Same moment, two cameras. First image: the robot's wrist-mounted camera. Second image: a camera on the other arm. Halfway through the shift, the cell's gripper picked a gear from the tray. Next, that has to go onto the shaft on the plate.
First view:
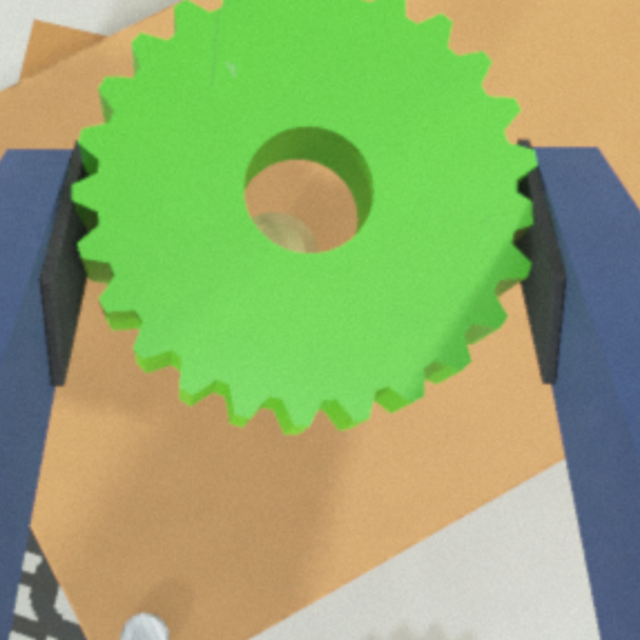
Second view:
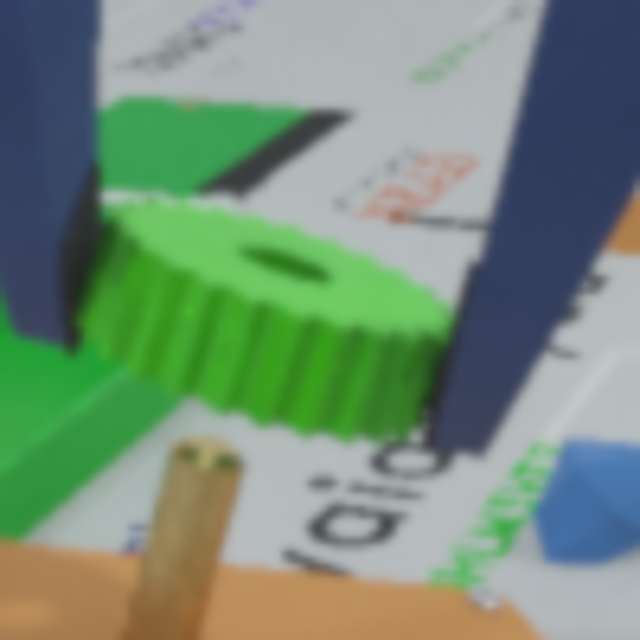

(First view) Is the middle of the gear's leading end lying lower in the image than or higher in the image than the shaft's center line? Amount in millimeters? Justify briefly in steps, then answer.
Leading end at (297,217), shaft at (274,253)
Gap along the axis ≈ 8.8 mm
Pushed straight on, it lands at (295,236)
Its miss has a component of 16.9 px toward the top of the picture
Scale that way ≈ 10.61 px/mm
Offset = 16.9 / 10.61 = 1.6 mm
Answer: 1.6 mm higher

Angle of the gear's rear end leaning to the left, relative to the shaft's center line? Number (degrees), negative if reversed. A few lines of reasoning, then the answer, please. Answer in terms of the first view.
Leading end at (297,217)
10 mm back along its center line: (307,193)
If it were straight, that would be at (301,193)
The difference has a component of 6.0 px to the right
At about 12.38 px/mm, that's 6.0 / 12.38 = 0.5 mm
Its rear end leans asin(0.5 / 10) = 3° that way, so its leading end points to the left
Answer: -3

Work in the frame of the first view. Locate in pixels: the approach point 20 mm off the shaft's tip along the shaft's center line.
(277,209)

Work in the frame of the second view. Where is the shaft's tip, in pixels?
(211,445)

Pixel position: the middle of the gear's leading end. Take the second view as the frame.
(252,368)

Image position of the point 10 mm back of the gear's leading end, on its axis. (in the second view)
(281,279)

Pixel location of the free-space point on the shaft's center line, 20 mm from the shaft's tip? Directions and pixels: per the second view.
(259,264)

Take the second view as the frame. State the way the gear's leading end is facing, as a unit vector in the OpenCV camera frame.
[-0.31, 0.90, 0.29]

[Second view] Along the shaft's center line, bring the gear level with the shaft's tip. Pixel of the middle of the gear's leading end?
(231,446)
